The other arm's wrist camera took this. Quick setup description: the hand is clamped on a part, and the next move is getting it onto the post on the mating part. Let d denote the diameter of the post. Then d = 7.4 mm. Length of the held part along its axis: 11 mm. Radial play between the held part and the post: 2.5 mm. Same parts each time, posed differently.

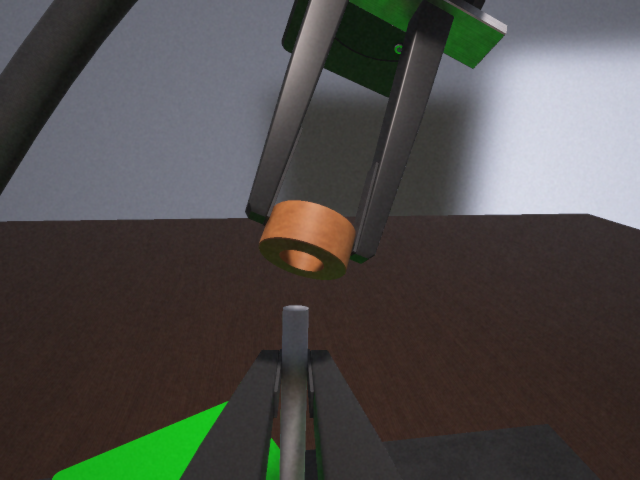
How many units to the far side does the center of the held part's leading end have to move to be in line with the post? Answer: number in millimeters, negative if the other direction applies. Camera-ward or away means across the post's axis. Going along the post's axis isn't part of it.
+6.5
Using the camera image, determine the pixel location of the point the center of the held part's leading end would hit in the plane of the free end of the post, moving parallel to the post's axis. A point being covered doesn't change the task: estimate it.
(300, 313)
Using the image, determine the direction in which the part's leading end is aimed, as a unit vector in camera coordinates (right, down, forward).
[-0.26, 0.87, -0.42]

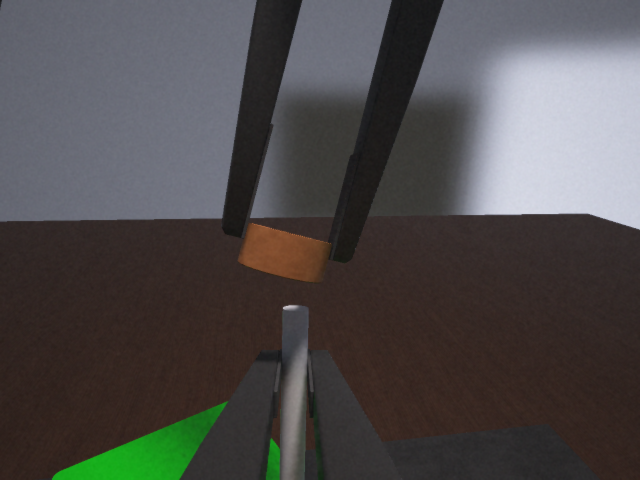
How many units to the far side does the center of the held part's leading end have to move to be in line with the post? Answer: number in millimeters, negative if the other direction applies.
+0.9
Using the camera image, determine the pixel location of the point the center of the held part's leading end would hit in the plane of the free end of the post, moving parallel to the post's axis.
(279, 308)
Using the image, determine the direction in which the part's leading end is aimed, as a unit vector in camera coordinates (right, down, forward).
[-0.25, 0.97, 0.01]

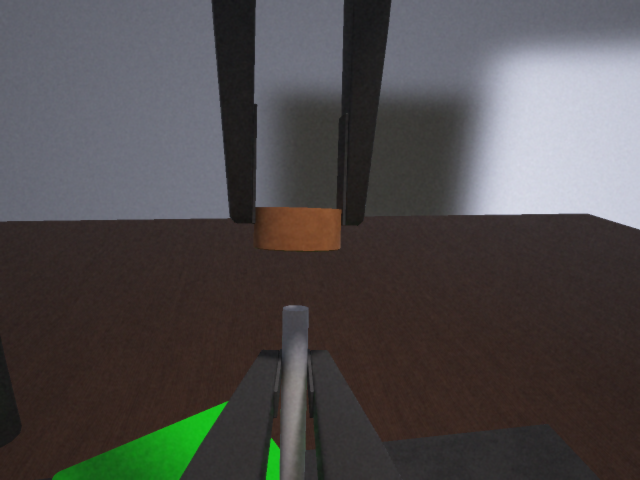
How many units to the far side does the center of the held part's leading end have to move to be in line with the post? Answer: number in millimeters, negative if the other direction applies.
0.0
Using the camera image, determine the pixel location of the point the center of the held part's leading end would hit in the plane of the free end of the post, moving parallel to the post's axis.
(295, 308)
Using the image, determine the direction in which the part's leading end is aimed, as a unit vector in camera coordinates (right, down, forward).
[-0.03, 1.00, 0.06]

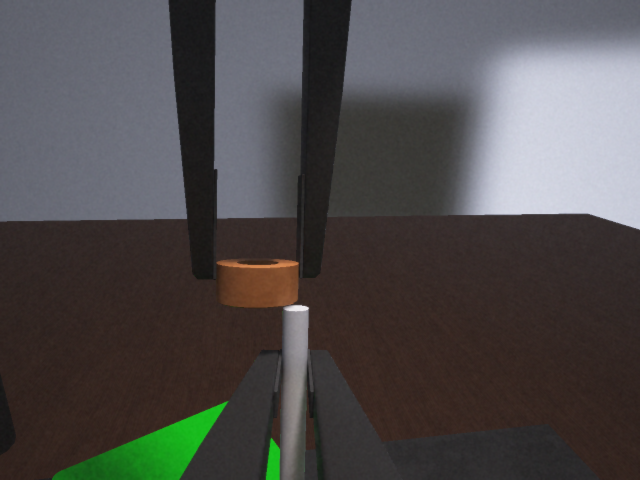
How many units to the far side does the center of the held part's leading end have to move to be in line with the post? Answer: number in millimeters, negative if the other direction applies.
-7.8
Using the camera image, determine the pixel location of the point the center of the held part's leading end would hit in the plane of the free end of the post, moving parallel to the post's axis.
(257, 302)
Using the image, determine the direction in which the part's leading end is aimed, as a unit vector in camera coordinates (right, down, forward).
[-0.03, 1.00, 0.06]

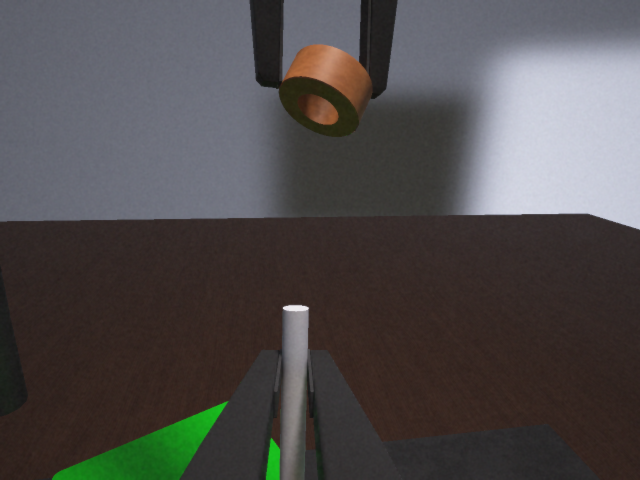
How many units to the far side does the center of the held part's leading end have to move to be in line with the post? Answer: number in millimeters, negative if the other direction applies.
-1.6
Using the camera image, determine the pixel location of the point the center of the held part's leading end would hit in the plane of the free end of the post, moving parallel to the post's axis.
(312, 307)
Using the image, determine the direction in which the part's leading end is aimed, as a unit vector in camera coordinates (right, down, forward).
[-0.38, 0.88, -0.27]
